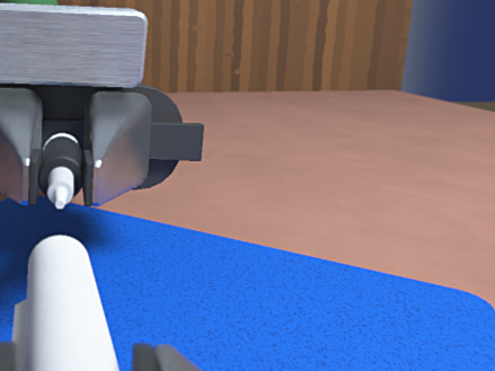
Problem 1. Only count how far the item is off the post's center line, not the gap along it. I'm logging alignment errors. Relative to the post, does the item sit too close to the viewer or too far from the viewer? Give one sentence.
It sits too far from the viewer.
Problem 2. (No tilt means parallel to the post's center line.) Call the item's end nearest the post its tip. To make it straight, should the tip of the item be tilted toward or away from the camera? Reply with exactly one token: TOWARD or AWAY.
TOWARD
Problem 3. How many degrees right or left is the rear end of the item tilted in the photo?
4° right.
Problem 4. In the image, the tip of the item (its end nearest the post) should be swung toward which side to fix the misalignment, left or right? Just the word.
right
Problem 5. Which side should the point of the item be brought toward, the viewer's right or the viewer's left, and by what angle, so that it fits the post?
The viewer's right, 4°
